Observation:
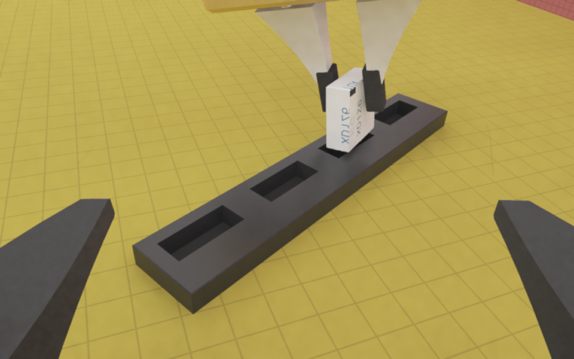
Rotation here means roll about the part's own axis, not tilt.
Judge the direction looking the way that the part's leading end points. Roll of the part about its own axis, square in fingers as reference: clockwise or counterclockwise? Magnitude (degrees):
clockwise, 11°
